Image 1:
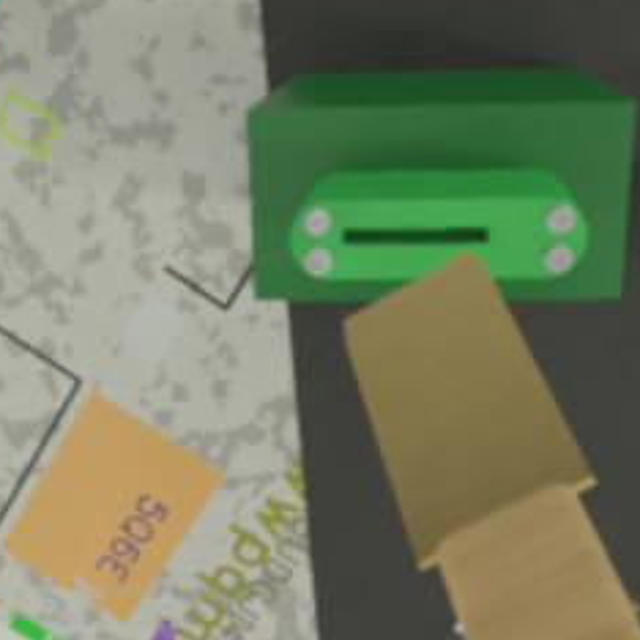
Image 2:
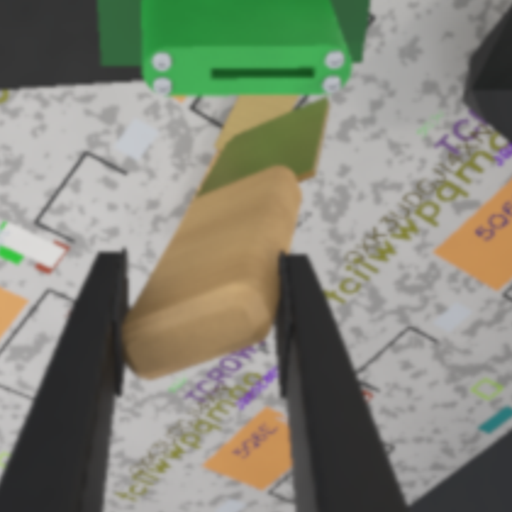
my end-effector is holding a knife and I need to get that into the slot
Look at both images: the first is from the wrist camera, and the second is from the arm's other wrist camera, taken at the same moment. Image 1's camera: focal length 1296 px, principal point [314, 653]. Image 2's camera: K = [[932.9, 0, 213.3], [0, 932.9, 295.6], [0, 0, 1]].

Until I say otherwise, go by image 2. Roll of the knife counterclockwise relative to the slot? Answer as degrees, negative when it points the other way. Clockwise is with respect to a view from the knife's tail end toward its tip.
+27
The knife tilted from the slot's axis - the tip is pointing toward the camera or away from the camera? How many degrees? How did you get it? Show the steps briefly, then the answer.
Tip at [280, 117]
50 mm back along its center line: [257, 172]
If it were straight, that would be at [307, 240]
The difference has a component of 66.1 px toward the camera
At about 3.83 px/mm, that's 66.1 / 3.83 = 17.3 mm
Its tail end leans asin(17.3 / 50) = 20° that way, so its tip points away from the camera
So: away, 20°
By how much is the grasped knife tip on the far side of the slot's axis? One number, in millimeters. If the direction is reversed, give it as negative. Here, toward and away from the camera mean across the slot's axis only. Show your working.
Tip at [280, 117], slot at [263, 73]
Gap along the axis ≈ 29.7 mm
Pushed straight in, it lands at [268, 60]
Its miss has a component of 11.0 px toward the camera
Scale that way ≈ 3.24 px/mm
Offset = 11.0 / 3.24 = 3.4 mm
So: -3.4
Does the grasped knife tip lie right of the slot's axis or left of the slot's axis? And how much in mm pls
right, 2.0 mm
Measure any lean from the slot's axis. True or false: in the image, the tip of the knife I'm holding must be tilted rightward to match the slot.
False
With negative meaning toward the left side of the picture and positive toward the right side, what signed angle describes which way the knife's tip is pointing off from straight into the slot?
+8°
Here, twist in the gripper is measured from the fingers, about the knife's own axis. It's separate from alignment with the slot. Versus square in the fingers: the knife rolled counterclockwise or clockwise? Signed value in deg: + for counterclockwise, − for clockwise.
+26
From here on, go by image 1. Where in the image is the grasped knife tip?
[407, 286]
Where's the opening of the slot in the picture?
[415, 236]
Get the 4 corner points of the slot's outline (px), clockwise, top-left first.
[342, 228], [490, 227], [489, 243], [342, 245]
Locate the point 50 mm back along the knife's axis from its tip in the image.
[474, 448]
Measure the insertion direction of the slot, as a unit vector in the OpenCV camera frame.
[0.08, -0.46, 0.89]
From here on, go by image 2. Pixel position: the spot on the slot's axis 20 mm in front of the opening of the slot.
[271, 110]
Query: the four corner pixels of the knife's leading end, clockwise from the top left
[236, 134], [325, 96], [326, 98], [237, 136]
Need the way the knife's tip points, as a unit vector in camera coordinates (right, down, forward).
[0.16, -0.40, 0.90]
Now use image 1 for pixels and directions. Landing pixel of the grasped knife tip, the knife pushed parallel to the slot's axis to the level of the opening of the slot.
[410, 256]
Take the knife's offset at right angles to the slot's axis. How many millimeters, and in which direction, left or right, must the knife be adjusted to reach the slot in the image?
1.0 mm, right
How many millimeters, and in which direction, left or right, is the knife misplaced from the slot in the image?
1.0 mm, left
